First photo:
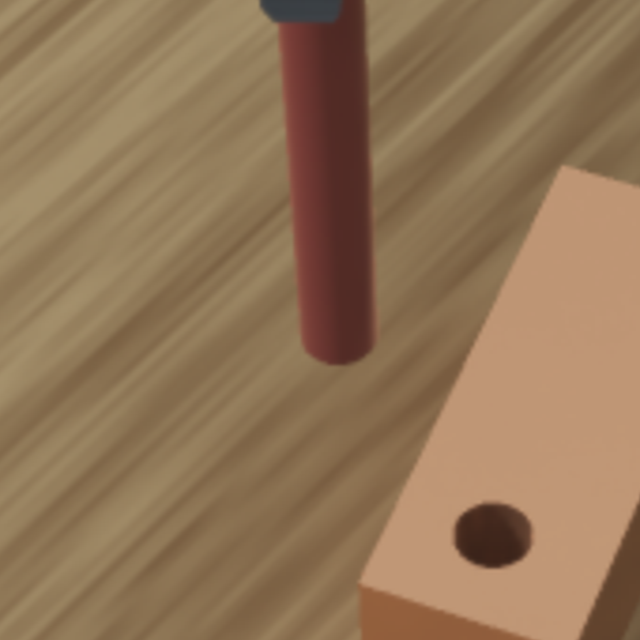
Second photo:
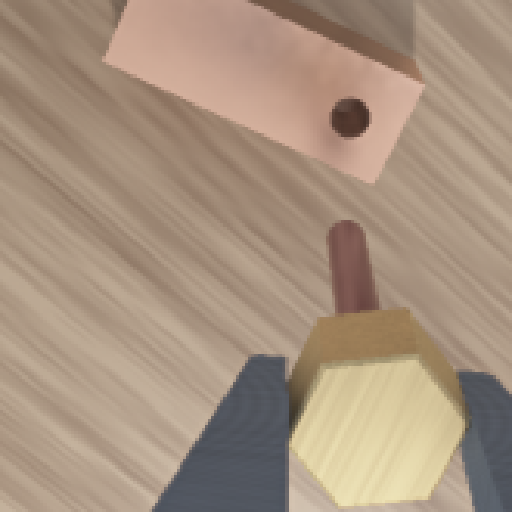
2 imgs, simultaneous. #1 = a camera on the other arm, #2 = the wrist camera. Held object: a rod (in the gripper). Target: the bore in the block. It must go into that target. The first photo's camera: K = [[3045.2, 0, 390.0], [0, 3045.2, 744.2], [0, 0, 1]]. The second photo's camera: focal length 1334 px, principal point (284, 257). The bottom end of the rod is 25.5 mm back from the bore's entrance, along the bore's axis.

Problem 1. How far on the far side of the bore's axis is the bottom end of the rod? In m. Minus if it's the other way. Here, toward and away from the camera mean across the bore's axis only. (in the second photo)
0.011
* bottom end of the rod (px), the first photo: (339, 334)
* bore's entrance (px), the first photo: (493, 535)
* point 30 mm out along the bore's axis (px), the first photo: (497, 301)
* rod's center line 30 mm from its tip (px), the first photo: (323, 56)
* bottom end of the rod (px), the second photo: (346, 239)
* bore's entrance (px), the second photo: (350, 118)
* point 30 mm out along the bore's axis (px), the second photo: (359, 171)
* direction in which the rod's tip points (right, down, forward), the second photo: [-0.01, -0.35, 0.94]
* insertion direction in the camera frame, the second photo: [0.00, -0.35, 0.94]
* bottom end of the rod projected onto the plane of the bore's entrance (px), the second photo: (340, 187)
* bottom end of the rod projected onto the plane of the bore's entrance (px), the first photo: (349, 528)
